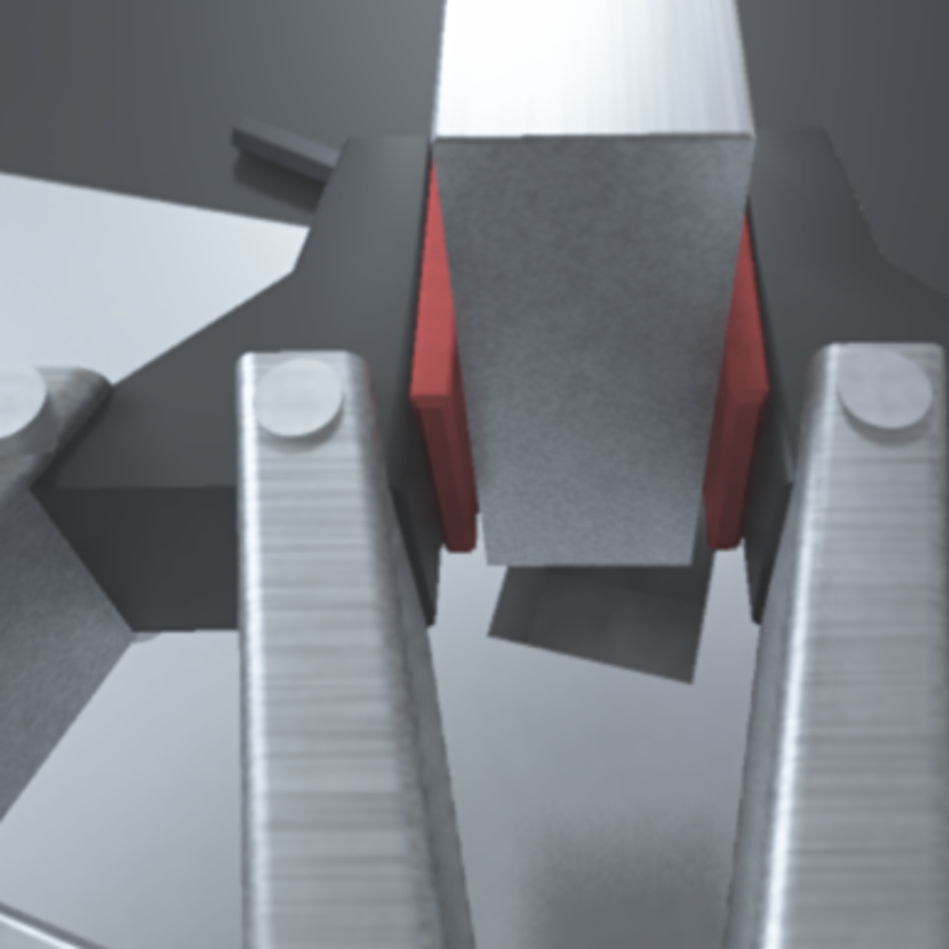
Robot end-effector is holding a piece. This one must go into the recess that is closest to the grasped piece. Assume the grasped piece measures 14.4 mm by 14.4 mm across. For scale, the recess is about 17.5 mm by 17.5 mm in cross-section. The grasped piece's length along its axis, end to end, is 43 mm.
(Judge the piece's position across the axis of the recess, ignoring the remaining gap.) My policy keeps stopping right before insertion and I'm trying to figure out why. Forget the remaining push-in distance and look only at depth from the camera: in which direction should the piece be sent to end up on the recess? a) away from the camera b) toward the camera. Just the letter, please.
a
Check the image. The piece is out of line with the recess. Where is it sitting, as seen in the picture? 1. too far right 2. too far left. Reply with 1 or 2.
2
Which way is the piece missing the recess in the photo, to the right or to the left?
It's missing it to the left.
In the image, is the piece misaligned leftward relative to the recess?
Yes
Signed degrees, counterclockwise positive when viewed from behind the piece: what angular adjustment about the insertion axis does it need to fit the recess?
-14
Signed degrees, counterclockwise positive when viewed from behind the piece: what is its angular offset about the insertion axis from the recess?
+14
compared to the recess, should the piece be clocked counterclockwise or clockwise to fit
clockwise
